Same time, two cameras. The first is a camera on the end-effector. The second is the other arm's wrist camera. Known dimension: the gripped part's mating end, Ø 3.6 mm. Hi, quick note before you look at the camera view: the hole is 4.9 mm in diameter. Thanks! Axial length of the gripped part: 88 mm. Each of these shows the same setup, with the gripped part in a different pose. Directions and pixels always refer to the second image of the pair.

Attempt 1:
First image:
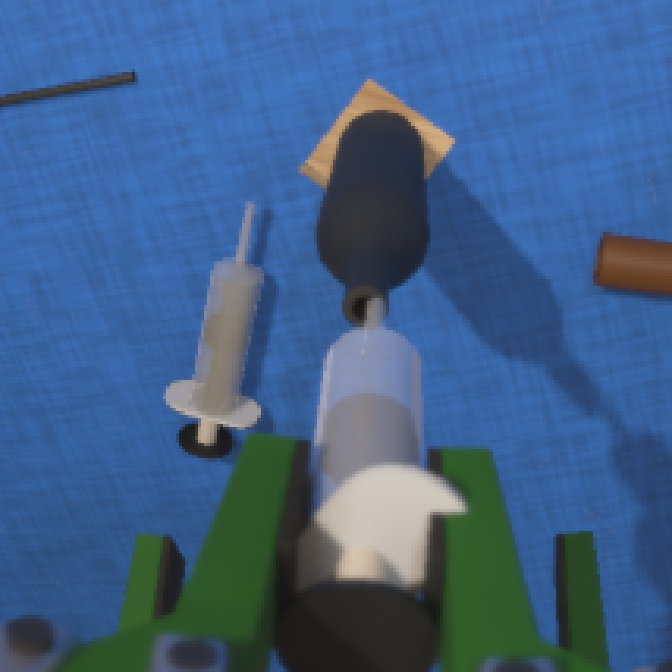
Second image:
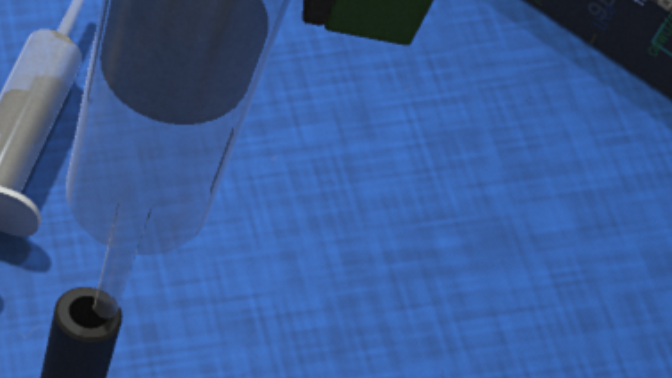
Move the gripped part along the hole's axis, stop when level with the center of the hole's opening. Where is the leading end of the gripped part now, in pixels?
(105, 309)

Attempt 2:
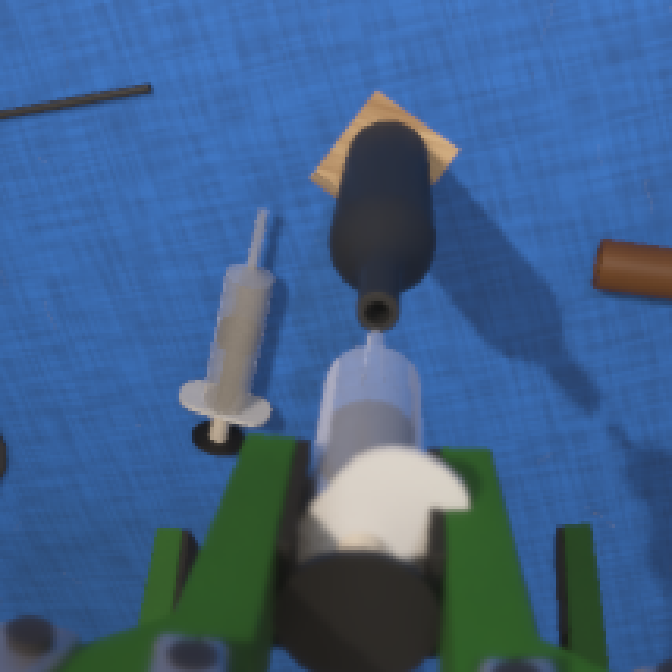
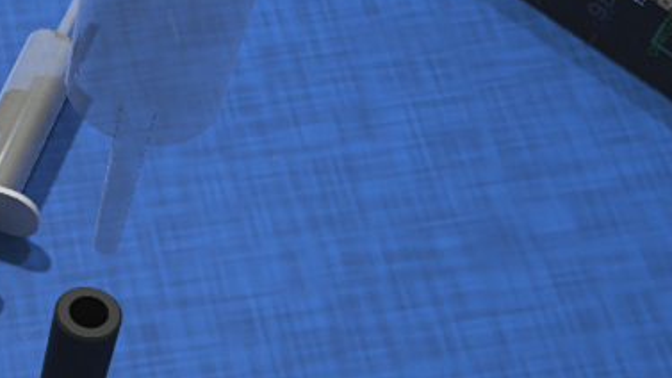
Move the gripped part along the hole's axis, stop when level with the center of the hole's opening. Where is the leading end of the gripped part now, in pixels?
(88, 312)

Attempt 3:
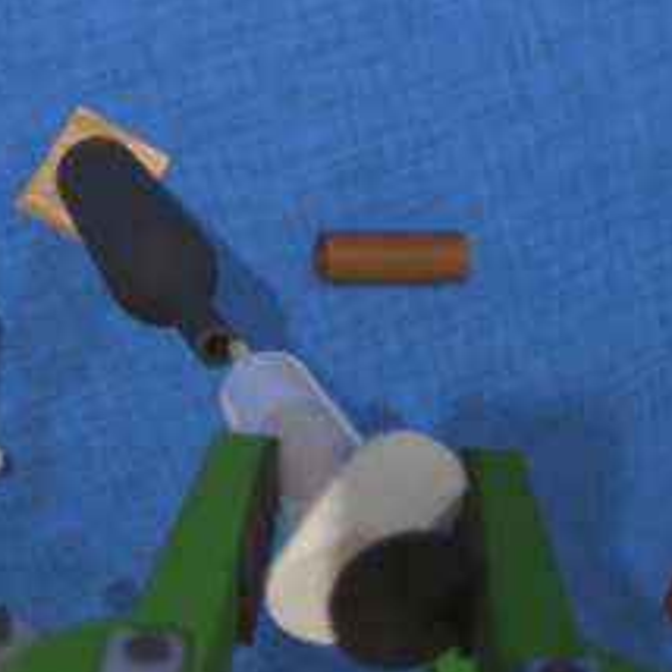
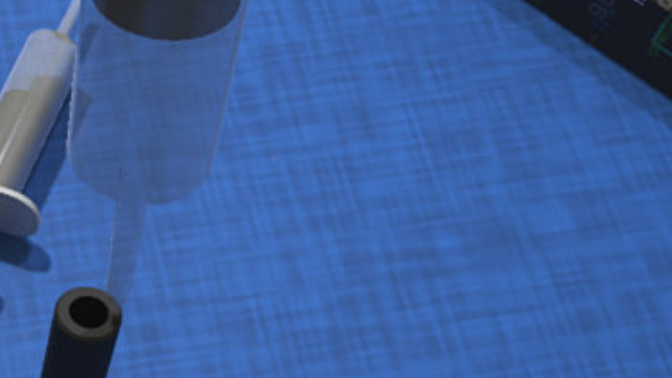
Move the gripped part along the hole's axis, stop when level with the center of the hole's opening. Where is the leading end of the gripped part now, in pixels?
(113, 310)
